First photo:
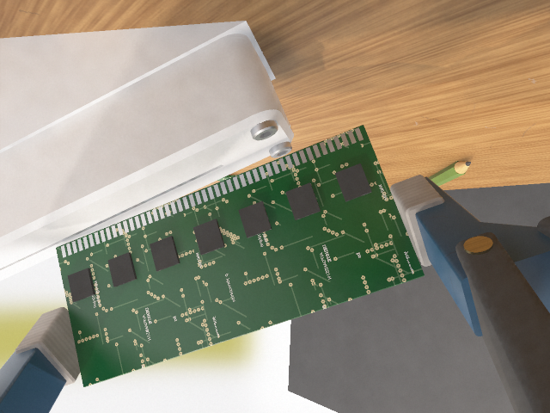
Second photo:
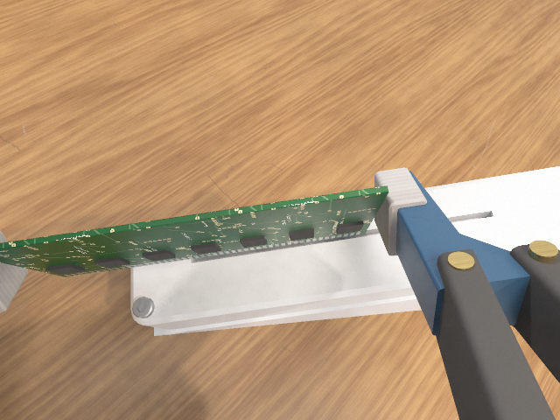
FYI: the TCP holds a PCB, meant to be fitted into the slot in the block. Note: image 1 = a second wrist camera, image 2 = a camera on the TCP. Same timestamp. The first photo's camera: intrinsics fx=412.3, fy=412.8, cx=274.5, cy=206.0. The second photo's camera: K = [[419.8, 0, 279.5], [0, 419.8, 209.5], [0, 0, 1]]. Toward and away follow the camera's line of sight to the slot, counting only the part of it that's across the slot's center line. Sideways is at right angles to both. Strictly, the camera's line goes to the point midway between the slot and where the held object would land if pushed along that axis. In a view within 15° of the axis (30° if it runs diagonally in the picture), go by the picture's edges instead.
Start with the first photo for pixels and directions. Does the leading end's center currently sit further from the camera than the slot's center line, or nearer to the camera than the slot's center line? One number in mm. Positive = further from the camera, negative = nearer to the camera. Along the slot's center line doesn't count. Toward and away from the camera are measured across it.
-18

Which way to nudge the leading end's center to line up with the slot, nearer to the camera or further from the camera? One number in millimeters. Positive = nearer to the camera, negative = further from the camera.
-18

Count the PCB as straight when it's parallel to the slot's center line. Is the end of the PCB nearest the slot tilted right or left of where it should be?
right

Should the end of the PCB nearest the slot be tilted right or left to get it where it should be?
left

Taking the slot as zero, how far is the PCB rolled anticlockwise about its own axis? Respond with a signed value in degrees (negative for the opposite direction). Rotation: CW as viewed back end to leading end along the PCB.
0.2

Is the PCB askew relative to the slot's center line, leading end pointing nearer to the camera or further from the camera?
further
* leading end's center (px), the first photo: (199, 190)
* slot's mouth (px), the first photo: (79, 232)
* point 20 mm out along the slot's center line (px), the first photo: (98, 294)
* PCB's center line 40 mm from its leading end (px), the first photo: (240, 328)
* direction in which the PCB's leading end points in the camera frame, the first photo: [-0.31, -0.92, 0.23]
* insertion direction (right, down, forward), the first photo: [-0.37, -0.91, 0.17]
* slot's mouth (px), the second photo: (337, 237)
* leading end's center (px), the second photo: (213, 253)
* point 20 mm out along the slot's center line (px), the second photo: (337, 218)
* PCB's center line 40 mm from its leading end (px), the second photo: (176, 222)
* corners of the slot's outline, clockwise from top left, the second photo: (197, 256), (484, 211), (486, 217), (197, 262)
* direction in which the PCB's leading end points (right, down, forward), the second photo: [0.07, 0.28, 0.96]
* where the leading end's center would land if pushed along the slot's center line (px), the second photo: (217, 256)
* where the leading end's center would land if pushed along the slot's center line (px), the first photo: (195, 178)
